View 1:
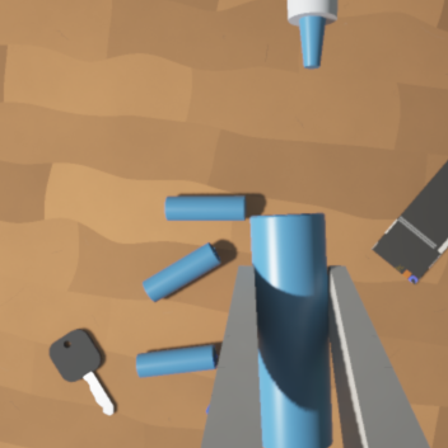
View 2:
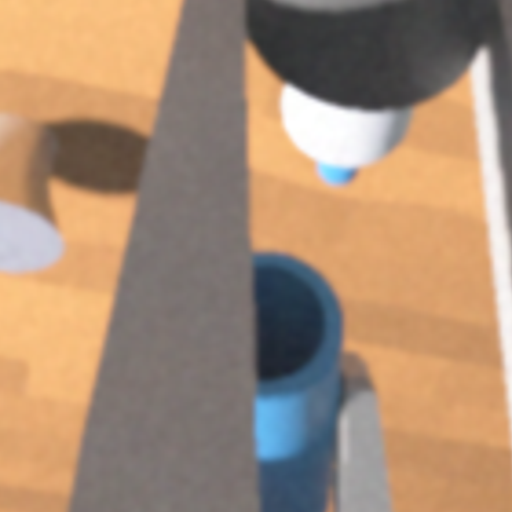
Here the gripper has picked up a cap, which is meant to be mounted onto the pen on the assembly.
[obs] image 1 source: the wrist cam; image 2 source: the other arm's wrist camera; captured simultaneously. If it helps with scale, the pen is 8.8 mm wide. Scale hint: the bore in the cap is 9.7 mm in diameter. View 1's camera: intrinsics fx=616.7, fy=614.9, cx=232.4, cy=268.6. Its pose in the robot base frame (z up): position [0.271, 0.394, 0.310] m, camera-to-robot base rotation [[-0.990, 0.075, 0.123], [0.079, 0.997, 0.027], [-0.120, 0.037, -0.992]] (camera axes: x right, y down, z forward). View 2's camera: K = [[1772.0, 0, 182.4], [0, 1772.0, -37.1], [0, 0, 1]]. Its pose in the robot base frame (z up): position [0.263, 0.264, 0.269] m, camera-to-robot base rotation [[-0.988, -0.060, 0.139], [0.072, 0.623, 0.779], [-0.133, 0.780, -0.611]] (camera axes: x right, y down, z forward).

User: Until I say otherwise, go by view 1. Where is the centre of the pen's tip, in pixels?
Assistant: (312, 67)
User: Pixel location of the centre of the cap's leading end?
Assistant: (287, 214)
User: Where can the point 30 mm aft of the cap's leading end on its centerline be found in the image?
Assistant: (294, 389)
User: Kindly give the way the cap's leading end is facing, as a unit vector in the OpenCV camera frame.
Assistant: [-0.05, -0.99, -0.09]
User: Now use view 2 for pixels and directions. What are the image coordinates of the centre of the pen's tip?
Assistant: (338, 167)
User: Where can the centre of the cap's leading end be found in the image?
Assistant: (263, 322)
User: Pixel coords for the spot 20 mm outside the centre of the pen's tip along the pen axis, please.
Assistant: (318, 293)
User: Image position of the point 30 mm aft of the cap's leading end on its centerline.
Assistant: (265, 455)
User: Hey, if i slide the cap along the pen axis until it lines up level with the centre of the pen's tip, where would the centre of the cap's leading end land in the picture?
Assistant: (278, 174)
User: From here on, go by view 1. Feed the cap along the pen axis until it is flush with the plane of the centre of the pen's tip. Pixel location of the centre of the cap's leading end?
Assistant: (288, 66)
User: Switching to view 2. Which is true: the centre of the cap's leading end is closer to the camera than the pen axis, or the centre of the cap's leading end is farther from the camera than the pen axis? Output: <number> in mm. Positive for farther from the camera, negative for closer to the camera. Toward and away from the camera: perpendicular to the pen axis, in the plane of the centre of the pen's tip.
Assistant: -1
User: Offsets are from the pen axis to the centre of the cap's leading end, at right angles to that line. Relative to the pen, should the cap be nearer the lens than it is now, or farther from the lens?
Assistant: Farther
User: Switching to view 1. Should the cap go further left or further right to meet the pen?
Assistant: right
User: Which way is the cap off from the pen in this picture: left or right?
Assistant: left
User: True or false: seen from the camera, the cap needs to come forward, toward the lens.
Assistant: False
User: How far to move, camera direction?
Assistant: 1 mm away from the camera.
